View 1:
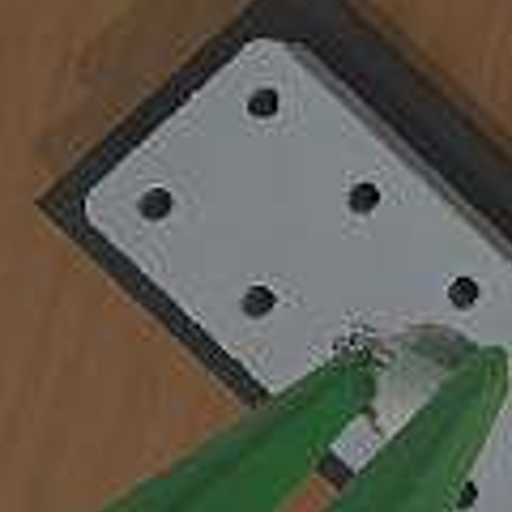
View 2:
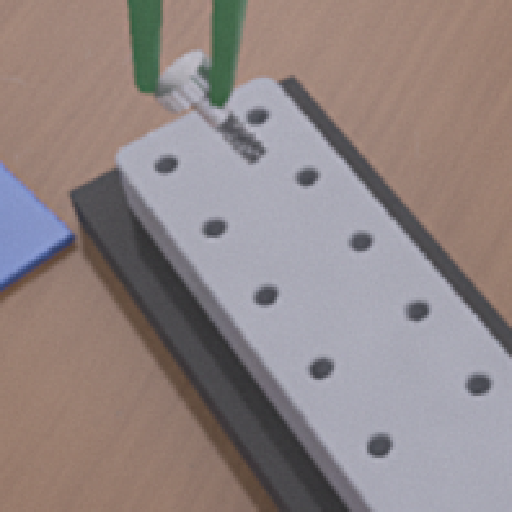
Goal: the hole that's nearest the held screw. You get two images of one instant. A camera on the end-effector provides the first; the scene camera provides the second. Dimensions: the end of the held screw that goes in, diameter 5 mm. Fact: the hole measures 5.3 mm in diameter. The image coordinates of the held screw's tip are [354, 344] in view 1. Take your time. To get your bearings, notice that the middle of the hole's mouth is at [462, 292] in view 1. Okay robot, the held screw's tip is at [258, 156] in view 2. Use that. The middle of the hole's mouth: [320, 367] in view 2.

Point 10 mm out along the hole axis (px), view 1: [451, 300]
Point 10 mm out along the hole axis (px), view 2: [313, 338]
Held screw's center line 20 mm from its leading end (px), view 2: [187, 83]
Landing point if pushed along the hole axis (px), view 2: [314, 381]
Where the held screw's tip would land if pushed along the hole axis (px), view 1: [465, 271]

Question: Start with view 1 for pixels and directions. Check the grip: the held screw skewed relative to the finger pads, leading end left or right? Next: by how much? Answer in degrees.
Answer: Left, 43°

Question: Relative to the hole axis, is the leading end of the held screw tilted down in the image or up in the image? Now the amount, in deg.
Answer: Up, 4°

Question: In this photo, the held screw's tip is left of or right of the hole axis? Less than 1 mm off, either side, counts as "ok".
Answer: ok

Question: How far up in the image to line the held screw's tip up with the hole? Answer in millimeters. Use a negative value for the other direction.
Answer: -3.6

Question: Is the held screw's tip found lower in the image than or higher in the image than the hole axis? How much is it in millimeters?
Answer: Higher, 3.6 mm
